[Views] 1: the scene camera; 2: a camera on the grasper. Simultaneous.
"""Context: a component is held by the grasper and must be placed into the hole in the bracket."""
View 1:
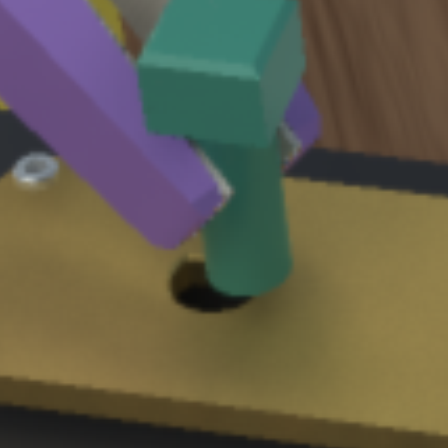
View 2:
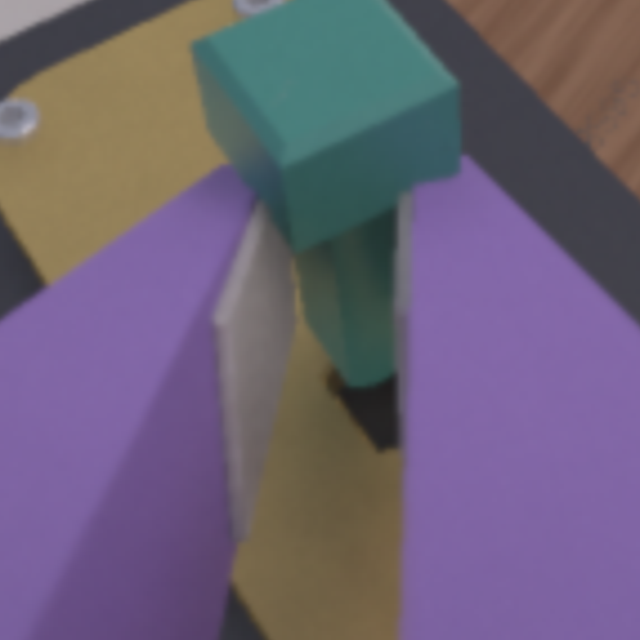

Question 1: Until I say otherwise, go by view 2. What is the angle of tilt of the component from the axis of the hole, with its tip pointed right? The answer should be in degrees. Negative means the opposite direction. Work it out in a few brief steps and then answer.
Tip at (355, 343)
30 mm back along its center line: (328, 120)
If it were straight, that would be at (314, 124)
The difference has a component of 14.7 px right
At about 13.46 px/mm, that's 14.7 / 13.46 = 1.1 mm
Its top leans asin(1.1 / 30) = 2° that way, so its tip points left
Answer: -2

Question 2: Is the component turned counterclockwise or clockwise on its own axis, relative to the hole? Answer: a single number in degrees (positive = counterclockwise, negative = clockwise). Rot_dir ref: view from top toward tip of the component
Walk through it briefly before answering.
Across its tip, its midline runs from (323, 359) to (387, 326)
Matched to the hole, that would run from (324, 360) to (386, 326)
So it's rolled about 1° clockwise
Answer: -1

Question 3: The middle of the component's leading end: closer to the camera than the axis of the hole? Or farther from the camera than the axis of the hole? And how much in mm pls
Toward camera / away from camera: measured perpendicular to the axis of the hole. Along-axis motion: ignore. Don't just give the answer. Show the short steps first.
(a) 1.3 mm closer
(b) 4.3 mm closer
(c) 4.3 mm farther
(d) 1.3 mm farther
View 2: tip at (355, 343), hole at (381, 393)
View 1: tip at (250, 270), hole at (215, 278)
Let g be the gap along the axis, d the offset away from view 2's camera, and s the offset to the right in view 2
s ≈ -1.5 mm
In view 2 it looks 4.8 mm out along the axis: 0.53 g + 0.85 d + 0.01 s = 4.8
In view 1 it looks 0.4 mm out along the axis: 0.75 g - 0.46 d - 0.47 s = 0.4
Solving: g = 2.2 mm, d = 4.3 mm
Answer: c

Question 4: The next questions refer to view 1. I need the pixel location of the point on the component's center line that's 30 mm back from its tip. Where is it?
(223, 74)

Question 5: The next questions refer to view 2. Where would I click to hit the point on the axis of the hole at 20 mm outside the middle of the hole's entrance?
(358, 261)

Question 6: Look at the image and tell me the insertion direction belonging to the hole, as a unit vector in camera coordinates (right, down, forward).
[0.06, 0.62, 0.78]

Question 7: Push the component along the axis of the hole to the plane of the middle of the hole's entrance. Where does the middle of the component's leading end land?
(358, 356)

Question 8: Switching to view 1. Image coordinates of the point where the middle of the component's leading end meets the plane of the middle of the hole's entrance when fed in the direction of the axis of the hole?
(251, 285)
